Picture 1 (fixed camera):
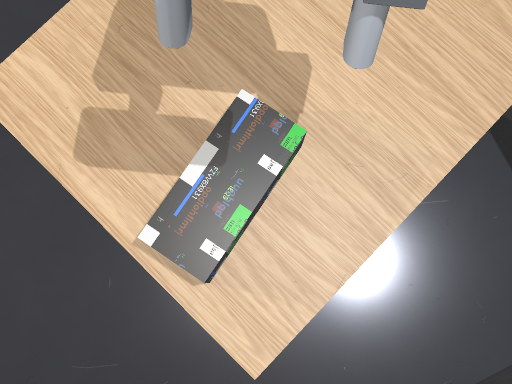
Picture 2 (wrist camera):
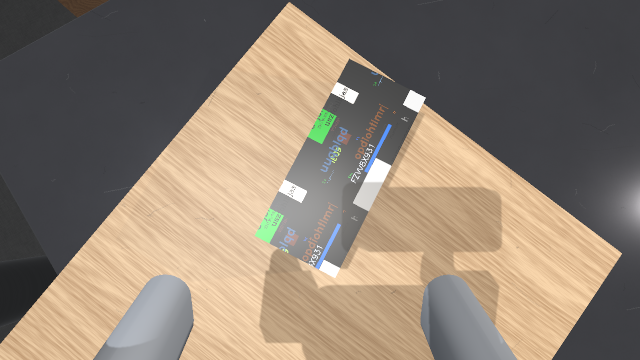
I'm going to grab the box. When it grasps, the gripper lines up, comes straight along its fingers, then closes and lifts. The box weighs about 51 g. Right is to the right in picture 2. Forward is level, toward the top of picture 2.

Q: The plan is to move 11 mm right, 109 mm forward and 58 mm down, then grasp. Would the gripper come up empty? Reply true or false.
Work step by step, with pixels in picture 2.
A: Open fingertips: [258, 50] and [401, 53]
Their height above the table: 58 mm
Way in: clear.
Between the pads: nothing. They close 14 mm short of it.
Answer: true

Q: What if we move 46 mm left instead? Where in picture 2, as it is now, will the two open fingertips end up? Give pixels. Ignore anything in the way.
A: [43, 304] and [275, 303]

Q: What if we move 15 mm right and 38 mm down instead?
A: [258, 282] and [428, 282]

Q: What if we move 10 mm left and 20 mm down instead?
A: [183, 291] and [377, 290]
